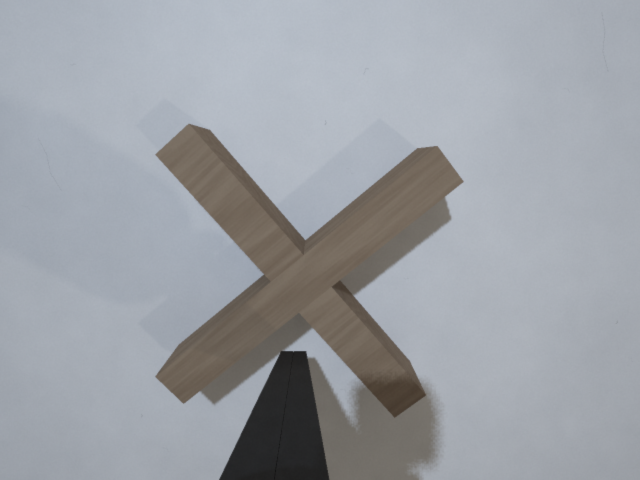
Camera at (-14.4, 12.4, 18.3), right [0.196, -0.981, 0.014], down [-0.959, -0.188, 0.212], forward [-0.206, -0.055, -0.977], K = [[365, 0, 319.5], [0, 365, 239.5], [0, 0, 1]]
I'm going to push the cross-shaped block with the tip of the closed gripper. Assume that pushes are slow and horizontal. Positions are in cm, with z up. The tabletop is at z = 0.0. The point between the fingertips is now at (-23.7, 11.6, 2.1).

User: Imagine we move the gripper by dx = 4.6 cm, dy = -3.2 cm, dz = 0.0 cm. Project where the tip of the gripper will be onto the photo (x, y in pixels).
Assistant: (378, 278)

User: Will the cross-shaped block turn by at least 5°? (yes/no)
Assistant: yes

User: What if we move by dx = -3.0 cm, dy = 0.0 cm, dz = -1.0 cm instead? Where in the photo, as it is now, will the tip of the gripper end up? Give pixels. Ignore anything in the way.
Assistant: (284, 396)

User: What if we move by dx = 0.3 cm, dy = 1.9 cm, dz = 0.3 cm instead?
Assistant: (255, 346)

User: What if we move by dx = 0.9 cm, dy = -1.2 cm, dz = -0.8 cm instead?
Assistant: (320, 336)

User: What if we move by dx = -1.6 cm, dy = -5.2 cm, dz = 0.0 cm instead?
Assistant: (389, 401)

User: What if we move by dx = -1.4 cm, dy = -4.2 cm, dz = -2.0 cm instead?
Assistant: (366, 372)
